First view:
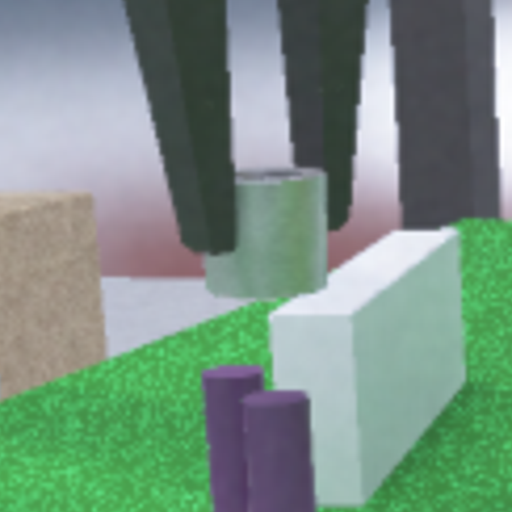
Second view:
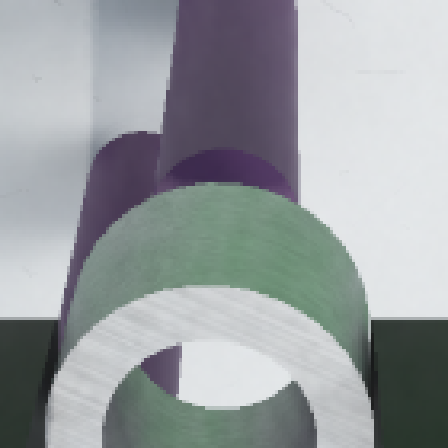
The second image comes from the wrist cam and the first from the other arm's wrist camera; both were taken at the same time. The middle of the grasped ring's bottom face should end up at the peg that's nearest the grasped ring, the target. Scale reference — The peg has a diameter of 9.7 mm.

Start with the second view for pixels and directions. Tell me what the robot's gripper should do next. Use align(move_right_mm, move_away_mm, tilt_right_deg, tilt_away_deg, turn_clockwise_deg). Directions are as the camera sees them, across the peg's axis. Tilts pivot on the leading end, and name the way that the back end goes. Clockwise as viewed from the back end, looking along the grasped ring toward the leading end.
align(-0.2, 0.0, 1, 2, 0)
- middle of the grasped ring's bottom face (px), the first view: (267, 287)
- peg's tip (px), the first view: (275, 397)
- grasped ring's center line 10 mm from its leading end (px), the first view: (264, 218)
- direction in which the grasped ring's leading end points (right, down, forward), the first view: [0.02, 0.97, 0.23]
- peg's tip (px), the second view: (224, 218)
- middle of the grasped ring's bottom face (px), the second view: (220, 321)
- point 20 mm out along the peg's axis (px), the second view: (216, 349)
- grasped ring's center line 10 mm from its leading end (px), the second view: (214, 391)
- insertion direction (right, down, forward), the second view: [0.00, -0.43, 0.91]
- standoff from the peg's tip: 16.1 mm
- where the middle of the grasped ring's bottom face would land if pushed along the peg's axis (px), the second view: (226, 218)
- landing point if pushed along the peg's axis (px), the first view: (274, 397)
